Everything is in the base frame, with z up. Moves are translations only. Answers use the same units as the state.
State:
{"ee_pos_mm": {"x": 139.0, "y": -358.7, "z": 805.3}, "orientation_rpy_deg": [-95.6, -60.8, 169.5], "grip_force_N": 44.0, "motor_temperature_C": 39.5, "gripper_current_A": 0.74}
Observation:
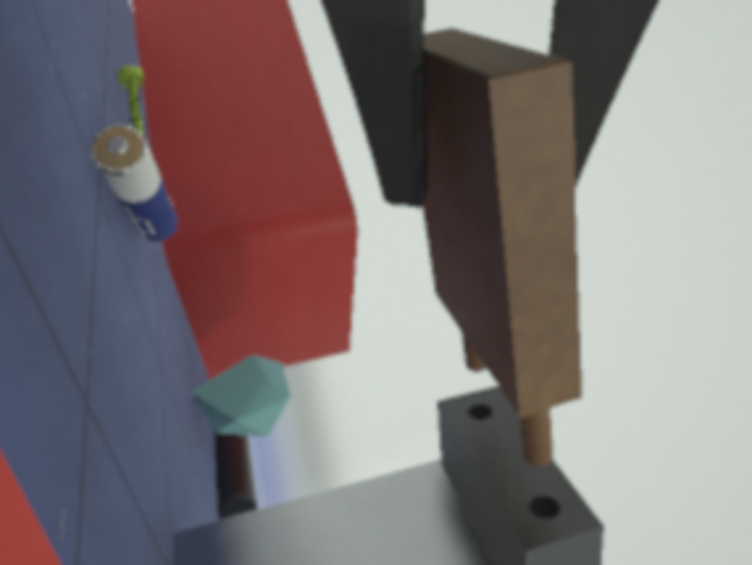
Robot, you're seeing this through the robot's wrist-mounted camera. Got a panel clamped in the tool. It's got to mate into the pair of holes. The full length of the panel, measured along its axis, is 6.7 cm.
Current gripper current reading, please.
0.74 A

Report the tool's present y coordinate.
-358.7
